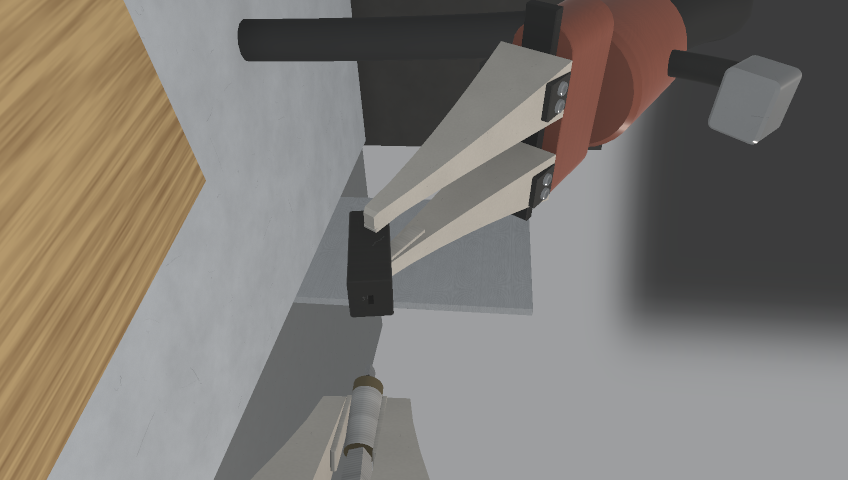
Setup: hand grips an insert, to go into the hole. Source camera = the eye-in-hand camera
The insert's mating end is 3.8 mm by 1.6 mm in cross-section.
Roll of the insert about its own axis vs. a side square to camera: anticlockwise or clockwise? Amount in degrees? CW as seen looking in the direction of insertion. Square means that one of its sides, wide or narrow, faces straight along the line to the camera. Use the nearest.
Hard to tell from this view: probably between 21° anticlockwise and 50° anticlockwise. I'd look again from closer, or from another side.
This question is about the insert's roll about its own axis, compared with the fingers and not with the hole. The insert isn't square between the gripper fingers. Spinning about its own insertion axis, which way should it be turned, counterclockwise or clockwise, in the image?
clockwise
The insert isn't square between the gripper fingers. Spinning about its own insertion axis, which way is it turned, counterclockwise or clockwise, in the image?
counterclockwise
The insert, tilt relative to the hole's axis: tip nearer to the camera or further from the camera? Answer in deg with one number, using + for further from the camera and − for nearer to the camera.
3
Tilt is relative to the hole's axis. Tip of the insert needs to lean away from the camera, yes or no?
No
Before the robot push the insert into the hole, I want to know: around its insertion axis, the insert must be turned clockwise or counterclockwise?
Clockwise
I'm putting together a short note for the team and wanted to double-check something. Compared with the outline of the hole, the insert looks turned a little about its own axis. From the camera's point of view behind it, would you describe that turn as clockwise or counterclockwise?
Counterclockwise
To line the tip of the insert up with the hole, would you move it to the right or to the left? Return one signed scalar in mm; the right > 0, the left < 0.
0.1
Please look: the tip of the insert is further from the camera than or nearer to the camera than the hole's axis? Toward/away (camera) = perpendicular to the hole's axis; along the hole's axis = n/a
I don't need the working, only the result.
further
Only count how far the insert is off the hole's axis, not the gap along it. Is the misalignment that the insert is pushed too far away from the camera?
Yes
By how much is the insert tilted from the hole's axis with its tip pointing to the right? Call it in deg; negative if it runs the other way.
6
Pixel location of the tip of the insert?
(370, 366)
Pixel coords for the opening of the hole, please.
(370, 299)
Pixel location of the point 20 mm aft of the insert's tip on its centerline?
(363, 424)
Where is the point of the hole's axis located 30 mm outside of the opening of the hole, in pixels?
(371, 376)
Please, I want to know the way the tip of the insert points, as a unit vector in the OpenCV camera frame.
[0.02, -0.61, 0.79]
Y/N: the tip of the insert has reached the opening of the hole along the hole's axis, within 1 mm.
no
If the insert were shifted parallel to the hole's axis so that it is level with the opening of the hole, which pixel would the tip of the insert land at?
(370, 310)
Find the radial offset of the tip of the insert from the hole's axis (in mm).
5.0
